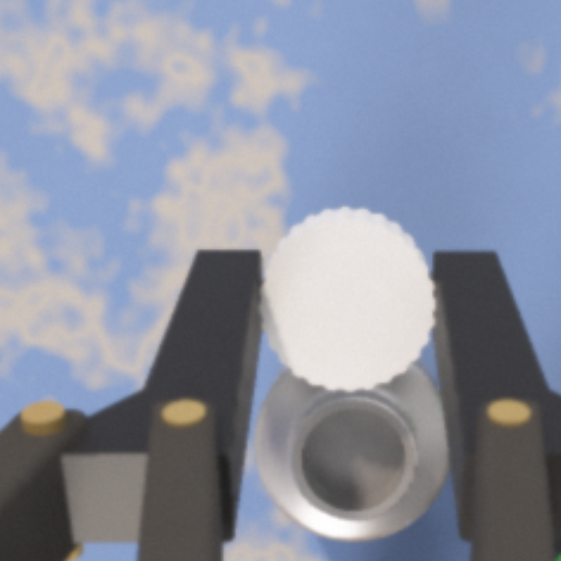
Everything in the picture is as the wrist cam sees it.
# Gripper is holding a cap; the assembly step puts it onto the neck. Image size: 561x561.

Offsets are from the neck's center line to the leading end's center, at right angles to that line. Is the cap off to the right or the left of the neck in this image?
The left
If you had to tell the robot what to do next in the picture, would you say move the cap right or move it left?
I'd say move it right.
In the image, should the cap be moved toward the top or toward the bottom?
Bottom
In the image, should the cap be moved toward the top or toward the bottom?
Bottom
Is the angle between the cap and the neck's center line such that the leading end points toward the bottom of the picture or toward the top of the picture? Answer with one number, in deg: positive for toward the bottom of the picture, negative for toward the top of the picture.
-8.7
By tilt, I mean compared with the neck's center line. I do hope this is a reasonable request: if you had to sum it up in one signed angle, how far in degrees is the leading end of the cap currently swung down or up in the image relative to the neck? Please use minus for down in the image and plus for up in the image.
+8.7°
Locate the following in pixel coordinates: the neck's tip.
[353, 460]
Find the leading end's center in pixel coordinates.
[347, 290]
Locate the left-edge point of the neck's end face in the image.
[292, 460]
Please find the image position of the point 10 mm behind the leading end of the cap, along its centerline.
[347, 304]
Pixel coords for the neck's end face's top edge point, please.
[353, 399]
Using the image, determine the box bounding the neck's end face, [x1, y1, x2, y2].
[292, 399, 414, 519]
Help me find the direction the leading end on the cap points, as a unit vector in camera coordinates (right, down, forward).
[-0.04, -0.27, 0.96]
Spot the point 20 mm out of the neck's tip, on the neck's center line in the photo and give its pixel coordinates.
[353, 487]
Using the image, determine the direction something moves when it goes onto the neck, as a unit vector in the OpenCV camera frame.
[-0.03, -0.12, 0.99]
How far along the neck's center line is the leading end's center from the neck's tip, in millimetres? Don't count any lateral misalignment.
Unclear when looking along the axis: roughly 0 to 14 mm. A look from the side would help.
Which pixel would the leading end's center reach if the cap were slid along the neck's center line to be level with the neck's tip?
[348, 288]
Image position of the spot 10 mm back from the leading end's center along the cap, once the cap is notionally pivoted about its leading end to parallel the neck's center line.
[347, 293]
